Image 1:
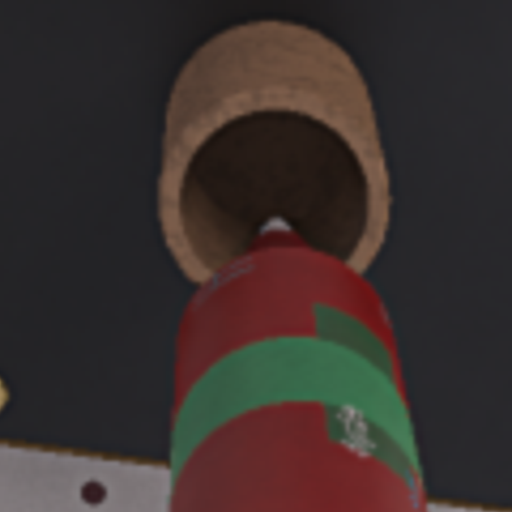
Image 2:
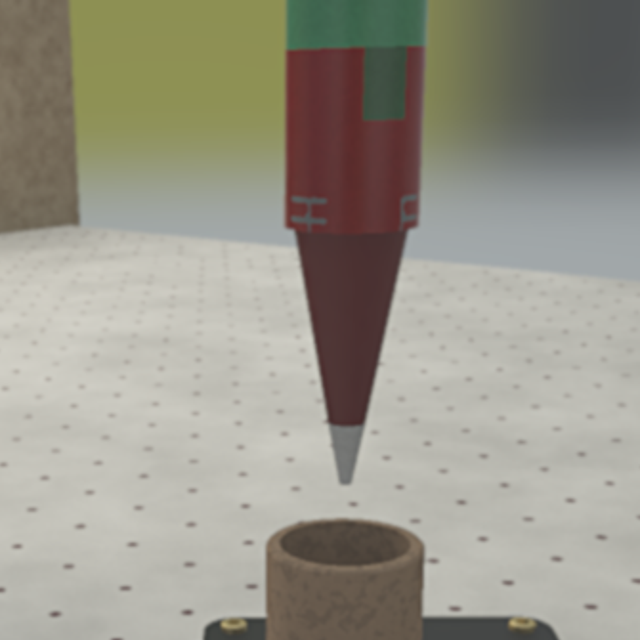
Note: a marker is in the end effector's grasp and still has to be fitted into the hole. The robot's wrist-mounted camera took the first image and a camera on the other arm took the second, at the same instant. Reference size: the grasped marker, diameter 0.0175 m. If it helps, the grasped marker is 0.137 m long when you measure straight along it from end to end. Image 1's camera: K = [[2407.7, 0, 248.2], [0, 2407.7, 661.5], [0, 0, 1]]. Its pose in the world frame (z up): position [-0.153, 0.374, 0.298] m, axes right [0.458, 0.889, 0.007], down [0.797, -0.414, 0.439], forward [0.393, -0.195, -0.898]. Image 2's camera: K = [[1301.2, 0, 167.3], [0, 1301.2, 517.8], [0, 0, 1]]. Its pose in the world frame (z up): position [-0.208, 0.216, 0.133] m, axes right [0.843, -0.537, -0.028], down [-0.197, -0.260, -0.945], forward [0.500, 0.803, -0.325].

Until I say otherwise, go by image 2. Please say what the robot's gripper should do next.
It's lined up and straight, so slide it straight in.

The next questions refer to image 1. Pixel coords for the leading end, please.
(276, 228)

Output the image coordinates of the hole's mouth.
(274, 204)

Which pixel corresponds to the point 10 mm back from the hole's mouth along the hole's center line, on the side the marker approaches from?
(276, 232)

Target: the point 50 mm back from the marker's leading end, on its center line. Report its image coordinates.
(290, 418)

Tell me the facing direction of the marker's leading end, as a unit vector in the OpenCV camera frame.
[-0.01, -0.45, 0.90]

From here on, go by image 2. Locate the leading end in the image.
(345, 483)

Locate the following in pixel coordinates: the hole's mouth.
(344, 542)

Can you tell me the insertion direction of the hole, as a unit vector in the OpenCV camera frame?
[0.03, 0.95, 0.32]

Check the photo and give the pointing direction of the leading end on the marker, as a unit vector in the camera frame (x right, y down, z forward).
[0.02, 0.95, 0.32]

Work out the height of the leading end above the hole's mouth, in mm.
8.8 mm

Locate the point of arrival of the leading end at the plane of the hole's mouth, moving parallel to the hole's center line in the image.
(344, 542)

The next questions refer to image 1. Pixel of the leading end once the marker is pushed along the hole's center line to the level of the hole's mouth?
(274, 203)
